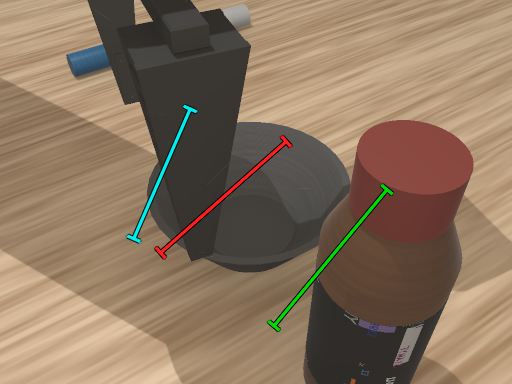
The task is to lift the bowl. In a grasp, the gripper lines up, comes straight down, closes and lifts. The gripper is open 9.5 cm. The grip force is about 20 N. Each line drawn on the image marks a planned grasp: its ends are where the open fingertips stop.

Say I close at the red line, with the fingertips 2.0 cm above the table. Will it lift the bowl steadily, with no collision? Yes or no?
Yes
